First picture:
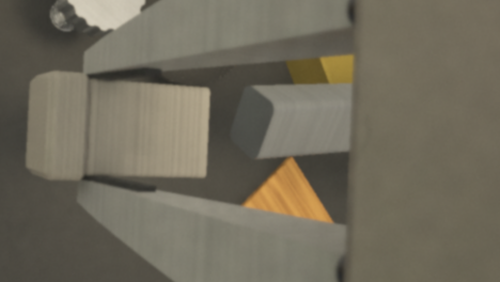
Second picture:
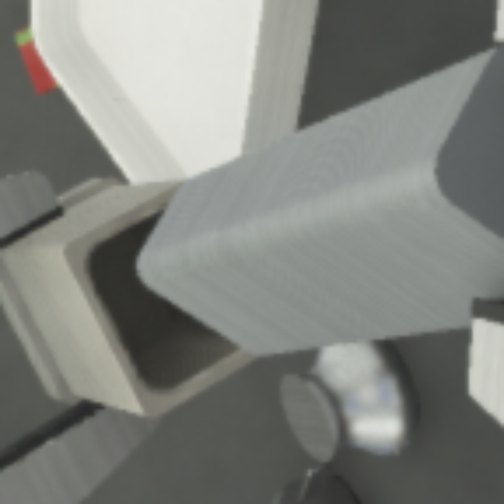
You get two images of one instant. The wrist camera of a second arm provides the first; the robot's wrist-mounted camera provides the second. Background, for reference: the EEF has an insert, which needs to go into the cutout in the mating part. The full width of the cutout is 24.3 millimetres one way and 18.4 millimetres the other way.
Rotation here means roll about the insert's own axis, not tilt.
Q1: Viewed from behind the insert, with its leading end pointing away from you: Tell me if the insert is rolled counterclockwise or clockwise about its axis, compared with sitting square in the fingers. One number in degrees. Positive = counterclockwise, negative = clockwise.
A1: -29

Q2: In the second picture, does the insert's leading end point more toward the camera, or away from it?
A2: Away

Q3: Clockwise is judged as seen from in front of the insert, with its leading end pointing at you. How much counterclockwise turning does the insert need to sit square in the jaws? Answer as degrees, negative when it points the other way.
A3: -29

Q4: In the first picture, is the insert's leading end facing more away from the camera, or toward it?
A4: Toward
